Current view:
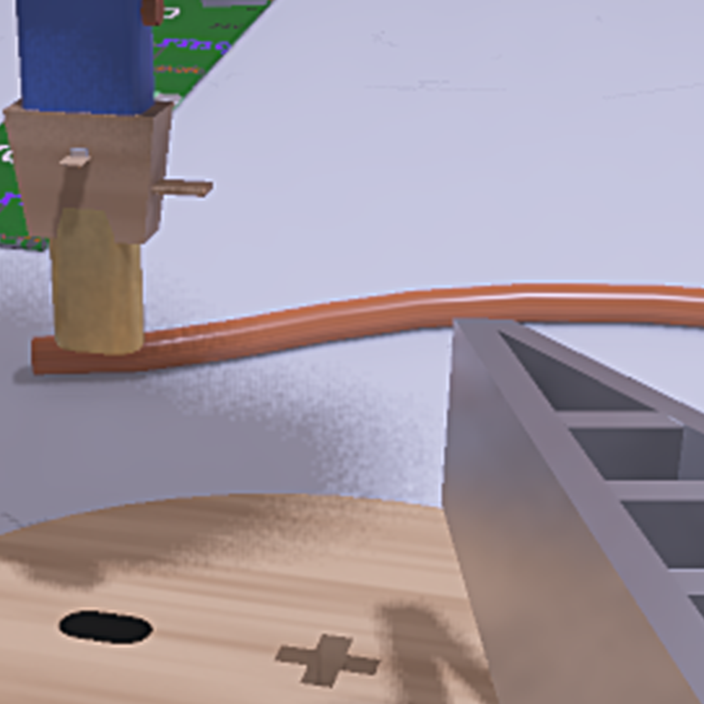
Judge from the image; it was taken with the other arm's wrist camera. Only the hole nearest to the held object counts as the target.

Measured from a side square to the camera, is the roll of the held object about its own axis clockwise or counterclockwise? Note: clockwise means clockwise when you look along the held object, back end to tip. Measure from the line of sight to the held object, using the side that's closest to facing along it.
clockwise
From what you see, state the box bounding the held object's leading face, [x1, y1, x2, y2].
[55, 332, 144, 355]
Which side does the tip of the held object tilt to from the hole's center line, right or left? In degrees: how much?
right, 1°
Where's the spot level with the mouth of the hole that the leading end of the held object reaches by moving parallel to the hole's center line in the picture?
(106, 638)
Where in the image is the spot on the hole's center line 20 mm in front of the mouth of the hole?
(100, 407)
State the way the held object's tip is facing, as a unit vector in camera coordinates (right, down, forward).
[0.03, 0.91, 0.42]
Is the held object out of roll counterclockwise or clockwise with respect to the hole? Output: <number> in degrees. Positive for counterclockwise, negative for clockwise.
-1
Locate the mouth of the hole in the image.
(105, 627)
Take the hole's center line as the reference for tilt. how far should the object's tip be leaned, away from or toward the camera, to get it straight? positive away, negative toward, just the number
-2°
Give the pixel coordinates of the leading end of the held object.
(99, 343)
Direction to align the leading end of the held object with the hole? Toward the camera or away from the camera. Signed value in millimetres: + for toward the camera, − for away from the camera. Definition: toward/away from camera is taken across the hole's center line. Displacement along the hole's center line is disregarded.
-1.9
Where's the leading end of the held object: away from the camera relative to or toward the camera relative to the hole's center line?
toward
